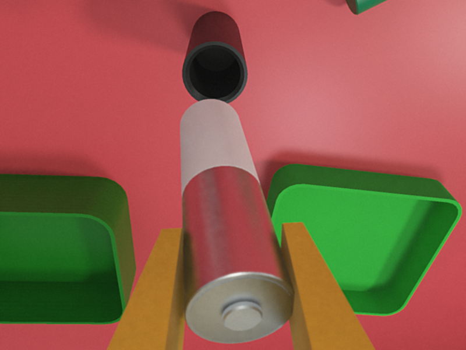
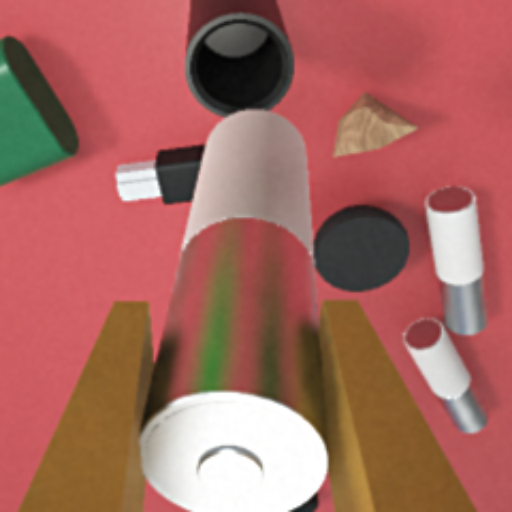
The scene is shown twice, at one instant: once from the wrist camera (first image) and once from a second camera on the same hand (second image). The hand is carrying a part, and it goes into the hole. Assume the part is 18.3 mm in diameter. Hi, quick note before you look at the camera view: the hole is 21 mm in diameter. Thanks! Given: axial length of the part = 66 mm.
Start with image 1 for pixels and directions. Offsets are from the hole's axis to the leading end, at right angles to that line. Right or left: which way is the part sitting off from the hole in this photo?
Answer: left

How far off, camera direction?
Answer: 0.9 mm too far from the camera.

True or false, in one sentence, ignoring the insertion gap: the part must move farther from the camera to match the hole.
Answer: False, it must not move farther from the camera.

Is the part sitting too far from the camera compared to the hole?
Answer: Yes

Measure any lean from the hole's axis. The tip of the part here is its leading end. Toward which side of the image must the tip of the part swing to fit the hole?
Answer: Right

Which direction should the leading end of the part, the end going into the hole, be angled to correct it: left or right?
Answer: right

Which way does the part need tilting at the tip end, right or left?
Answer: Right
